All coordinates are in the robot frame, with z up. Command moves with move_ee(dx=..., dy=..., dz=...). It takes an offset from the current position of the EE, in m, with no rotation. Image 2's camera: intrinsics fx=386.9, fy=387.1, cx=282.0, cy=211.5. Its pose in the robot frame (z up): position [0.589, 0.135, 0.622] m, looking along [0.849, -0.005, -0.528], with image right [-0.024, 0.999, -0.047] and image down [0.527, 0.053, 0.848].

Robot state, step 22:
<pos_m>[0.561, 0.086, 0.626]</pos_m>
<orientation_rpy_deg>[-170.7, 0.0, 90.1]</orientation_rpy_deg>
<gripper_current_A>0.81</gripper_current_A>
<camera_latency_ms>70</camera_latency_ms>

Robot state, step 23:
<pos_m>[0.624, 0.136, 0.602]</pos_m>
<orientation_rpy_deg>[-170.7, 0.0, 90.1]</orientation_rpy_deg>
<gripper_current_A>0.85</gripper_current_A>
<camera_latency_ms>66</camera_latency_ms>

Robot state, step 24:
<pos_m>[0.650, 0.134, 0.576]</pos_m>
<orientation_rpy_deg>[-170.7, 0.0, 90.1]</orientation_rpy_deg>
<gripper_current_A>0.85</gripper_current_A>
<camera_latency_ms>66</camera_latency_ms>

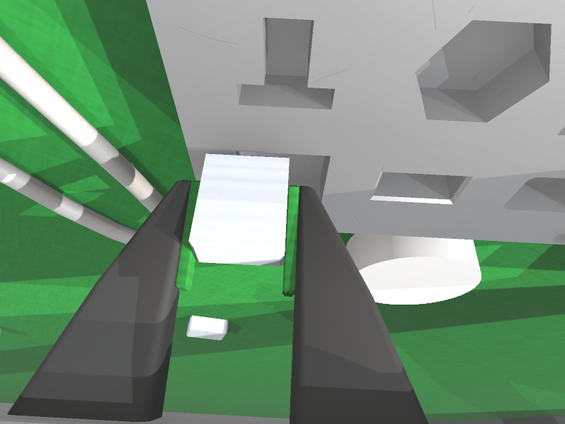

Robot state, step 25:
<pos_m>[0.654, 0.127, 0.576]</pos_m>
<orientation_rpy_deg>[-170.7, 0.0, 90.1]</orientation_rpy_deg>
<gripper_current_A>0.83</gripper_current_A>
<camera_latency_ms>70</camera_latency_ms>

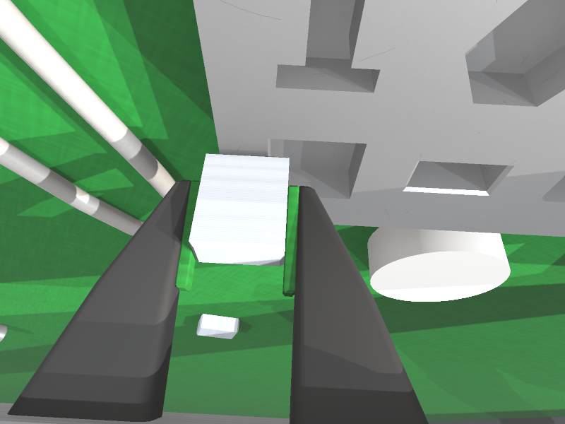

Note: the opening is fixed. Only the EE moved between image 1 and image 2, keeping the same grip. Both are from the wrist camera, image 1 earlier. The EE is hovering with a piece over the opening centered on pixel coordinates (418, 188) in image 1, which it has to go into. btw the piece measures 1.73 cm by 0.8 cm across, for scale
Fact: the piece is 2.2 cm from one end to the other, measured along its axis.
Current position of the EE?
[0.654, 0.127, 0.576]
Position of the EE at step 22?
[0.561, 0.086, 0.626]
